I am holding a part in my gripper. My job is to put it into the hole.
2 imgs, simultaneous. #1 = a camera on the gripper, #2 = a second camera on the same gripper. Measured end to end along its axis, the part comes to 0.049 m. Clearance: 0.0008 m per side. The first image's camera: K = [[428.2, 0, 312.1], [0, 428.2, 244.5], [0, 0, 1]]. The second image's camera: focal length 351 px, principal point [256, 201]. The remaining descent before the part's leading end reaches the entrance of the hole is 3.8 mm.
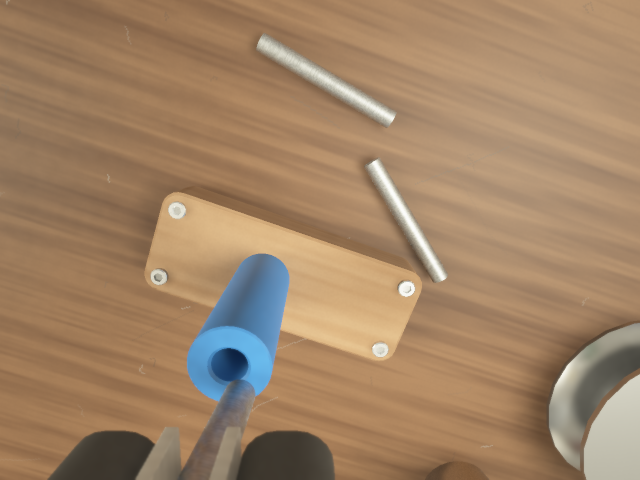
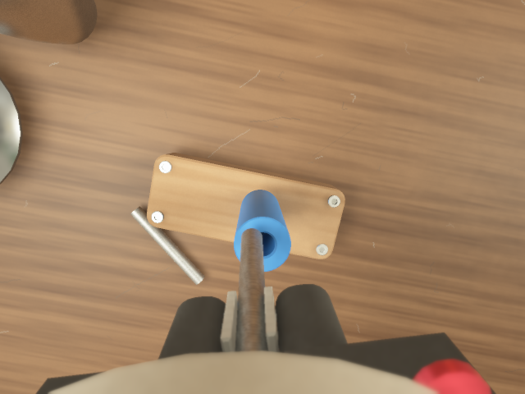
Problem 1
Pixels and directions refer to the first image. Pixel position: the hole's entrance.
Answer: [229, 366]
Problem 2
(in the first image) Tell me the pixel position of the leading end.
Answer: [239, 394]
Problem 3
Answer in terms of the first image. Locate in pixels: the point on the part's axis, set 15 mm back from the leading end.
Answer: [224, 430]
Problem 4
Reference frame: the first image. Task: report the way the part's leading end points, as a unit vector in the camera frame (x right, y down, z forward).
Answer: [-0.01, -0.04, 1.00]
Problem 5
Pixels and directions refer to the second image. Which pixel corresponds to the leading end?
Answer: [251, 237]
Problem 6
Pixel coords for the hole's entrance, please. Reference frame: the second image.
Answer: [262, 245]
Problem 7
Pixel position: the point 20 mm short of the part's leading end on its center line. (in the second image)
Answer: [251, 278]
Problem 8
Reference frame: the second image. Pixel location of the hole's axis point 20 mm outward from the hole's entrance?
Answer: [264, 269]
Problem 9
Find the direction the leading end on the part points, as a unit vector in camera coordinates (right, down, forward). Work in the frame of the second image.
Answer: [-0.01, -0.39, 0.92]
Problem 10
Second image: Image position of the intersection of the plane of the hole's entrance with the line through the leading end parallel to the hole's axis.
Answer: [251, 234]
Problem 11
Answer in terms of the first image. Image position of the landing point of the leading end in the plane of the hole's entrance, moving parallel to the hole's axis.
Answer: [243, 383]
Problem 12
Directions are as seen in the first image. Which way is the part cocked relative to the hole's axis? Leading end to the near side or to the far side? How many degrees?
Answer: 12 deg to the far side
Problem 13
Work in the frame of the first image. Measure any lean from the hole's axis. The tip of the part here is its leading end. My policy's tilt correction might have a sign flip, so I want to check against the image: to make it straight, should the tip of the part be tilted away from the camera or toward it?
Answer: The tip should be tilted toward the camera.
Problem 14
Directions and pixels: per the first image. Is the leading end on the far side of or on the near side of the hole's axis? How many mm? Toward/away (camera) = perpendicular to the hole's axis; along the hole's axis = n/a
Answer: 2.8 mm to the far side
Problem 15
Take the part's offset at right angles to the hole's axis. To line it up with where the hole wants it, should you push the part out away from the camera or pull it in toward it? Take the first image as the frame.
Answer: Pull in
